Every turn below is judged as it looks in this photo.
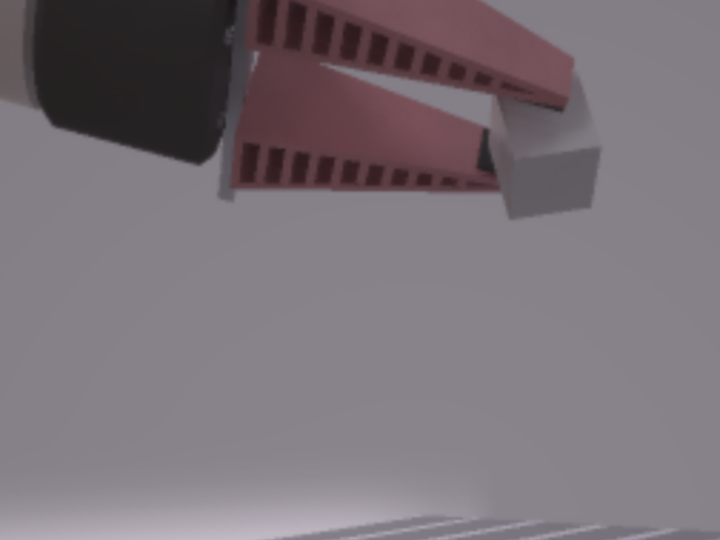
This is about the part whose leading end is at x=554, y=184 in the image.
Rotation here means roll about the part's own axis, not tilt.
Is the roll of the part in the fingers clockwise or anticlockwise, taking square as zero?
anticlockwise
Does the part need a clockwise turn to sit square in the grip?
yes
